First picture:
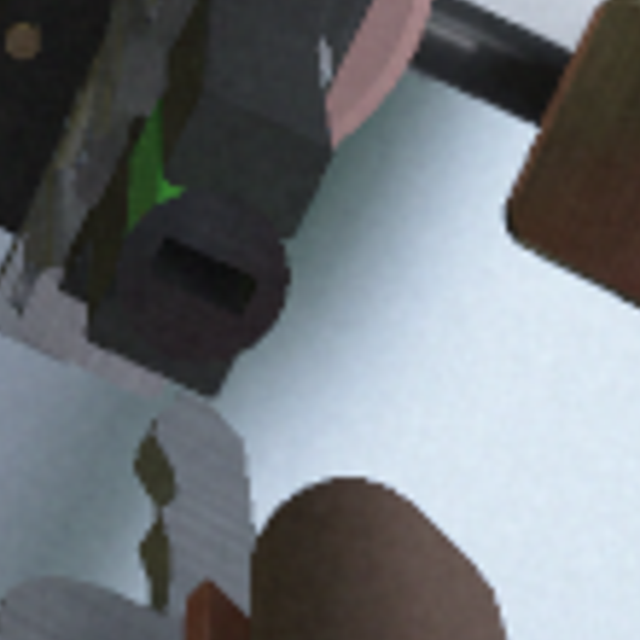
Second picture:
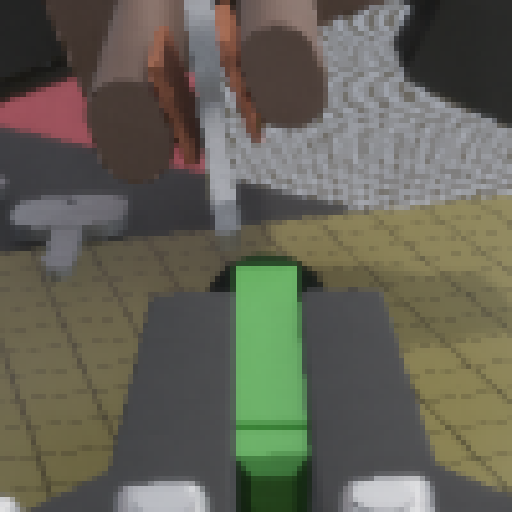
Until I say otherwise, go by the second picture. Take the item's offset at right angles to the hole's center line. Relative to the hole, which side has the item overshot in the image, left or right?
Left
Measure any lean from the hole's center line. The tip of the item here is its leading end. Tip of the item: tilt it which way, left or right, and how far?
4° to the left
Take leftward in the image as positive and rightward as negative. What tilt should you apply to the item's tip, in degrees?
4°
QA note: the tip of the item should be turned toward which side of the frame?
Left
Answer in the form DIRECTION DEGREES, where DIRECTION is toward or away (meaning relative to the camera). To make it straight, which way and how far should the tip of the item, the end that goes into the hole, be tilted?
toward 3
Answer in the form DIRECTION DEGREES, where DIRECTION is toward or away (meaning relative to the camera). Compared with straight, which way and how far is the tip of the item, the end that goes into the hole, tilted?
away 3
